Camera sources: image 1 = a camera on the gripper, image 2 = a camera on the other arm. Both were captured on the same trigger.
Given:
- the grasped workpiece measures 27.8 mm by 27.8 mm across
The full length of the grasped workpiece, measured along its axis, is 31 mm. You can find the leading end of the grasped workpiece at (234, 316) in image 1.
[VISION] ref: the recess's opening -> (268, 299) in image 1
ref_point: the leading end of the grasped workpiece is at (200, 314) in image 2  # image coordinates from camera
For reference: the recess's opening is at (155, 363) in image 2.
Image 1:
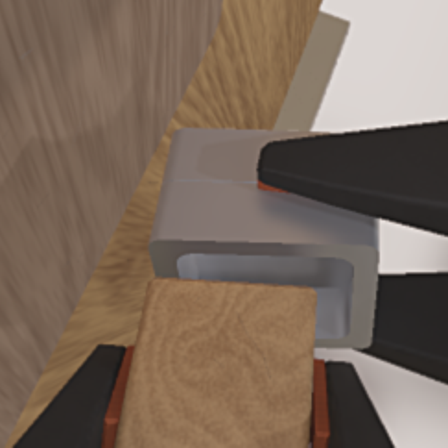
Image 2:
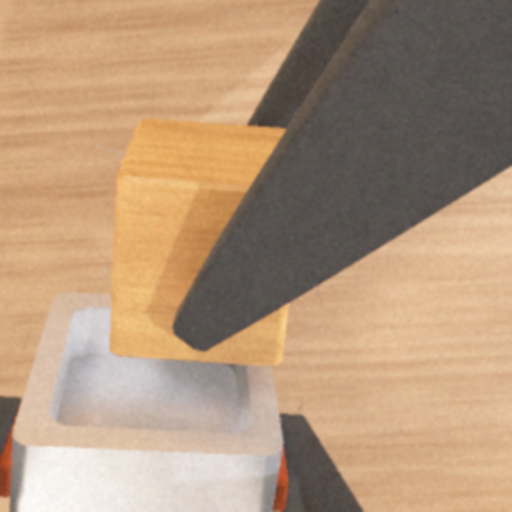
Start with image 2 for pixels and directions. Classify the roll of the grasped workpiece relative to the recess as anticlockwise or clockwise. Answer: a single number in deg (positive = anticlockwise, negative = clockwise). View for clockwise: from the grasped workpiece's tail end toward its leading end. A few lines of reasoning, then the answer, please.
Across its leading end, its midline runs from (125, 309) to (274, 319)
Matched to the recess, that would run from (124, 312) to (274, 316)
So it's rolled about 4° clockwise
So: -4

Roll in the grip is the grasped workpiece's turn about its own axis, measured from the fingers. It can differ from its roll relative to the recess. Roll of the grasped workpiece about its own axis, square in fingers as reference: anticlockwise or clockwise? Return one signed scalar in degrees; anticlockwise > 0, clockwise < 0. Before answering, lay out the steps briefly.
Across its leading end, its midline runs from (125, 309) to (274, 319)
Square in the fingers, that would run from (125, 307) to (274, 322)
So it's rolled about 3° anticlockwise
So: 3

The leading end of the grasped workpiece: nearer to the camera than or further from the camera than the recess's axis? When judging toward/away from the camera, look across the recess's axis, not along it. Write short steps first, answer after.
Image 2: leading end at (200, 314), recess at (155, 363)
Image 1: leading end at (234, 316), recess at (268, 299)
Let g be the gap along the axis, d the offset away from image 2's camera, and s the offset to the right in image 2
s ≈ 6.6 mm
In image 2 it looks 8.5 mm out along the axis: 0.8 g + 0.6 d - 0.02 s = 8.5
In image 1 it looks -5.7 mm across the axis (right is positive): -1.0 d - 0.03 s = -5.7
Solving: g = 6.7 mm, d = 5.5 mm
So: Further

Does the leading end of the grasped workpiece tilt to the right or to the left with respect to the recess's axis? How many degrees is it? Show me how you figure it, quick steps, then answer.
Leading end at (200, 314)
30 mm back along its center line: (212, 155)
If it were straight, that would be at (219, 156)
The difference has a component of 6.8 px to the left
At about 6.05 px/mm, that's 6.8 / 6.05 = 1.1 mm
Its tail end leans asin(1.1 / 30) = 2° that way, so its leading end points to the right
So: 2° right
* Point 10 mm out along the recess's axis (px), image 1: (263, 353)
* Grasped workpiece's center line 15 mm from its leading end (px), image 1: (222, 407)
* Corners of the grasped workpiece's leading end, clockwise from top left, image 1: (152, 276), (313, 286), (304, 350), (163, 342)
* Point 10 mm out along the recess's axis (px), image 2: (161, 312)
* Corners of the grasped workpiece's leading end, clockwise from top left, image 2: (135, 270), (272, 280), (277, 366), (112, 356)
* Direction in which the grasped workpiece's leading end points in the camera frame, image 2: [-0.09, 0.96, 0.27]
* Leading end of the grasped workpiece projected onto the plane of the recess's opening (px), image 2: (196, 347)
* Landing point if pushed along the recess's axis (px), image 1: (238, 280)
